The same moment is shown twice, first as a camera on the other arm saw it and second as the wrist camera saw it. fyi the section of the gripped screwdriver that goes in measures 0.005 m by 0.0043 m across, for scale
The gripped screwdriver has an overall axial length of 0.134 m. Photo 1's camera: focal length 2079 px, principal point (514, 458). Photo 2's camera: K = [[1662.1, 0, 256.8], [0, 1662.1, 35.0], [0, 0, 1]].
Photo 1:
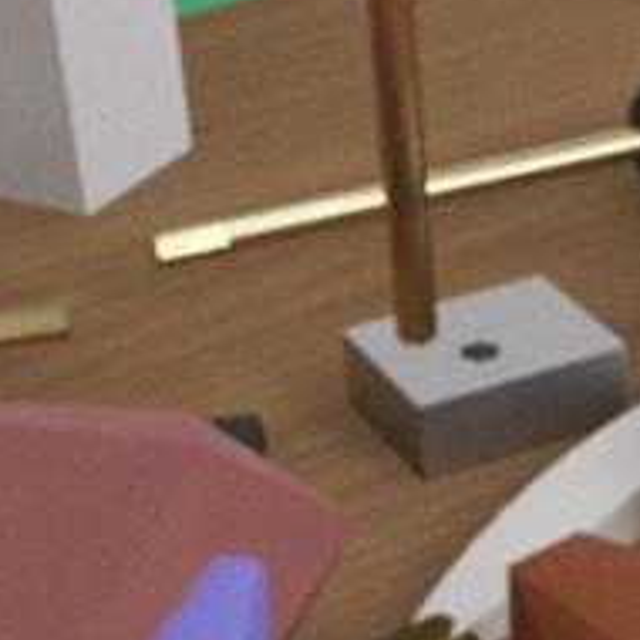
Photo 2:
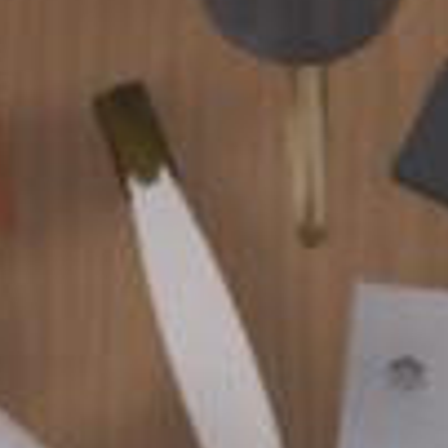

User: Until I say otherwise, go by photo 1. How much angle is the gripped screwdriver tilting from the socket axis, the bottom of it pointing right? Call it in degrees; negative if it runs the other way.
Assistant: 1
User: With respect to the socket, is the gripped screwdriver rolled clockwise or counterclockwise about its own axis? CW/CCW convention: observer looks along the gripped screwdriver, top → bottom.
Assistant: counterclockwise
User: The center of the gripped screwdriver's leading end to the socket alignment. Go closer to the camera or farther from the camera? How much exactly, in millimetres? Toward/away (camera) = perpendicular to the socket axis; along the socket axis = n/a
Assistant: farther, 20 mm
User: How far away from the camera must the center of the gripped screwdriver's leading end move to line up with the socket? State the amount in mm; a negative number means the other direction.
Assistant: 20
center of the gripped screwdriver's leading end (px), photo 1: (417, 338)
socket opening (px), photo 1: (479, 352)
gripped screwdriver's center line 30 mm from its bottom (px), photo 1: (397, 91)
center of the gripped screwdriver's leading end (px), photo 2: (312, 233)
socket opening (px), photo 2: (406, 375)
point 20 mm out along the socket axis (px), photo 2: (411, 341)
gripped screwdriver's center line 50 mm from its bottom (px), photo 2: (306, 95)
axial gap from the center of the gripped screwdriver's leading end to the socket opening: 13 mm
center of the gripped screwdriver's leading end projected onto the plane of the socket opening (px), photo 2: (314, 260)
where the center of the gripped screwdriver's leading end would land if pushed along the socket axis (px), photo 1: (424, 436)
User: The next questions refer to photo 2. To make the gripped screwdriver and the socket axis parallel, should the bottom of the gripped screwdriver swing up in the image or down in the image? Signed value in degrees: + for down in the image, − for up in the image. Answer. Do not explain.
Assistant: -1
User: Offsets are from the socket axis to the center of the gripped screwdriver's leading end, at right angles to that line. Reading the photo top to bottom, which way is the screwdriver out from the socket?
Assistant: Toward the top
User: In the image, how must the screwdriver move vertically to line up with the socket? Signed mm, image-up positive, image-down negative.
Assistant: -17 mm
